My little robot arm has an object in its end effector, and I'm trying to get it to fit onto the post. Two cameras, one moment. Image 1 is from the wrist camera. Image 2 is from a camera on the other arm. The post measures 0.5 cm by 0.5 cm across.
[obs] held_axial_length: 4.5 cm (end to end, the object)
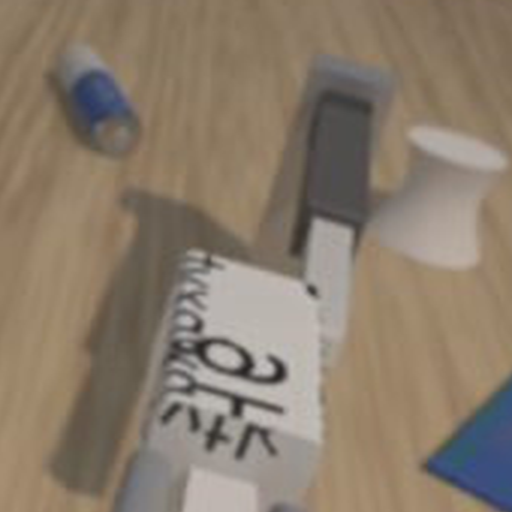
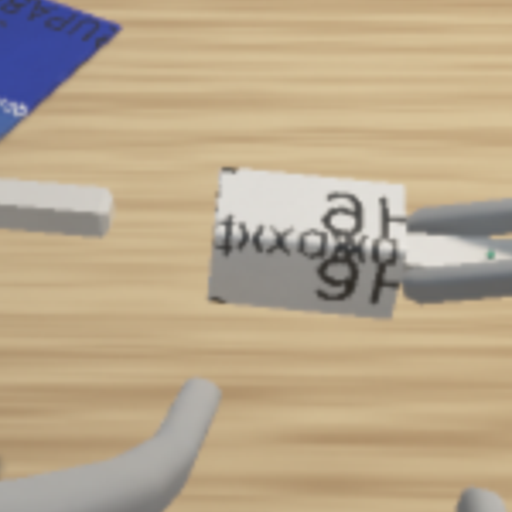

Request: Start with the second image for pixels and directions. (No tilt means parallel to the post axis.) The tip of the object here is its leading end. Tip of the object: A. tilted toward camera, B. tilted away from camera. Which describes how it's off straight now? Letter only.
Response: A
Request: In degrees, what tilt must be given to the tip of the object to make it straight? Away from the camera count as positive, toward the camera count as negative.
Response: +8°
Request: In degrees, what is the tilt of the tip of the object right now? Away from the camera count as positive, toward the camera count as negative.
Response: -8°
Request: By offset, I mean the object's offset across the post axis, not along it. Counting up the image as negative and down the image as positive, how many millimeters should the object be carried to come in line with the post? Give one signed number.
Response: -1.5 mm
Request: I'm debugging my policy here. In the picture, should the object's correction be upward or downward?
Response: Upward
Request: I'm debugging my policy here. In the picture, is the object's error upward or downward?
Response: Downward
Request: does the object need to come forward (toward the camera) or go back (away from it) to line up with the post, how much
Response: back, 12.2 mm
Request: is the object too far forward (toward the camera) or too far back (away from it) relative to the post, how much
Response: too far forward, 12.2 mm
